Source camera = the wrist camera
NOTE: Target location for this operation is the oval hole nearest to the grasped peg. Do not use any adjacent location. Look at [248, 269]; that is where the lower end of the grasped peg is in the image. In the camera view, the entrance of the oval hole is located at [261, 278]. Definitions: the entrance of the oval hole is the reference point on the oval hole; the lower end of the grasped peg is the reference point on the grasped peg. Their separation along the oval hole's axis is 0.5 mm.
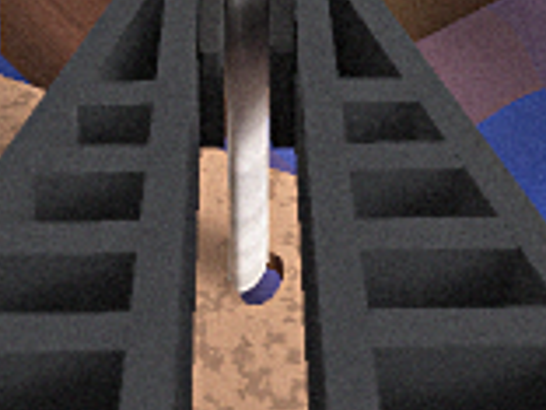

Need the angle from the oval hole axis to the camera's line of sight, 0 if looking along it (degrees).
43

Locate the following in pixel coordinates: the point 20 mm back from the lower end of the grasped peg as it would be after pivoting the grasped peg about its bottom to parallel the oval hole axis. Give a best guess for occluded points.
[268, 136]

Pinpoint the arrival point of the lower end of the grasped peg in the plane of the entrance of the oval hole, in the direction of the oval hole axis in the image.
[248, 272]

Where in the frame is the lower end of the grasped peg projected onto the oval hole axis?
[262, 275]

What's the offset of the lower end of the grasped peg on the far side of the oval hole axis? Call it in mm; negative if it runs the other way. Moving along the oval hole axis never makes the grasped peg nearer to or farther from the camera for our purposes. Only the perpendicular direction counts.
1

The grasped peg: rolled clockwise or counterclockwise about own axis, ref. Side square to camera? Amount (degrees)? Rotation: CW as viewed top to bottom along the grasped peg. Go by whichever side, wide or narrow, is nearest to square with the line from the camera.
22 degrees clockwise

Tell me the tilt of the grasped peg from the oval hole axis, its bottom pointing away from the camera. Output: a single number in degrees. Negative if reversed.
-2

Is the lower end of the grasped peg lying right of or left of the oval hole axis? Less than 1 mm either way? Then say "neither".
left

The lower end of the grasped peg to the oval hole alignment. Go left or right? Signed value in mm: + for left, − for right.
-2

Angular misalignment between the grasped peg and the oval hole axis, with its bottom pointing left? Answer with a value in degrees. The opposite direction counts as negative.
-6

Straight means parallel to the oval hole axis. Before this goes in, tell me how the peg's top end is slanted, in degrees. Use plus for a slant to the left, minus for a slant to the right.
+6°
